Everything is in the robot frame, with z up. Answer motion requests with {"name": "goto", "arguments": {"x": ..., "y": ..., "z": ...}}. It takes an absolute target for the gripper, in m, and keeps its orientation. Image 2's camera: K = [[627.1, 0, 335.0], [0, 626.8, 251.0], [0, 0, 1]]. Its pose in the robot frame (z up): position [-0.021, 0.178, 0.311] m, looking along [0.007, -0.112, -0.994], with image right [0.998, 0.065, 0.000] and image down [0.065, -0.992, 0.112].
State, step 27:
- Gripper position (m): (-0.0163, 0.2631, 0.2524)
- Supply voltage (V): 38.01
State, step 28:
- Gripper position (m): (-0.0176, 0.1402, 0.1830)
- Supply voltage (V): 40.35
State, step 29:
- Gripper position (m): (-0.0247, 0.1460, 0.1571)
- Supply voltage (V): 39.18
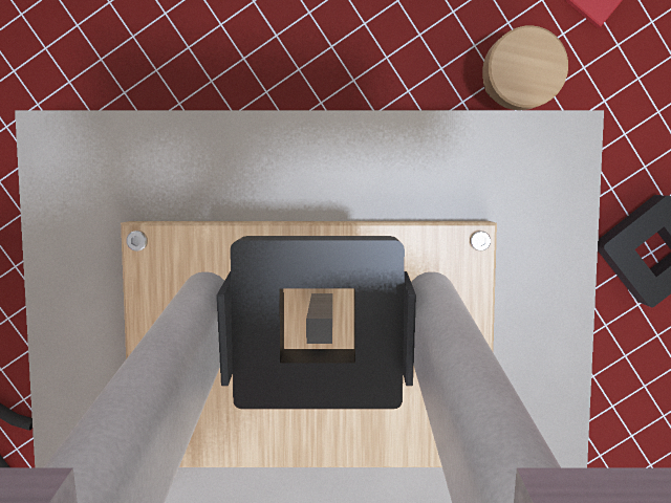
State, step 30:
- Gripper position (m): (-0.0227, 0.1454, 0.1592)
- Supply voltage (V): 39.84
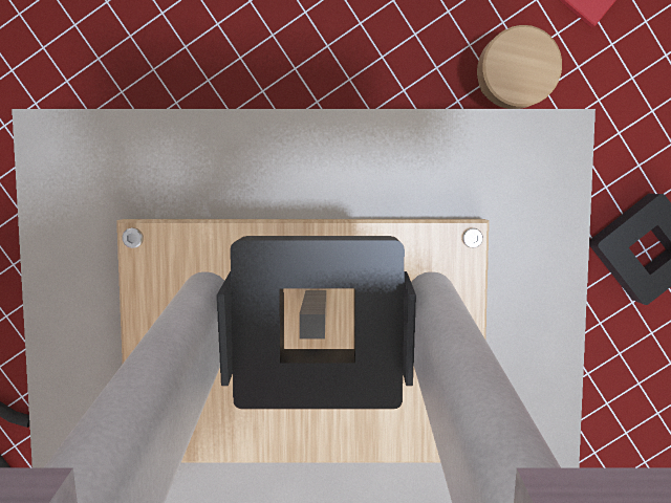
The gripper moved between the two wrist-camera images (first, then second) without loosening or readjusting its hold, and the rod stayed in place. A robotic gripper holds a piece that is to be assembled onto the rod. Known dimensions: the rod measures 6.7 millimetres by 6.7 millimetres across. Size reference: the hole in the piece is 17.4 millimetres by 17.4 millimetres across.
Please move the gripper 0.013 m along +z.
{"name": "goto", "arguments": {"x": -0.0227, "y": 0.1454, "z": 0.1722}}
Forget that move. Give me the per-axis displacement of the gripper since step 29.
(0.0020, -0.0006, 0.0021)
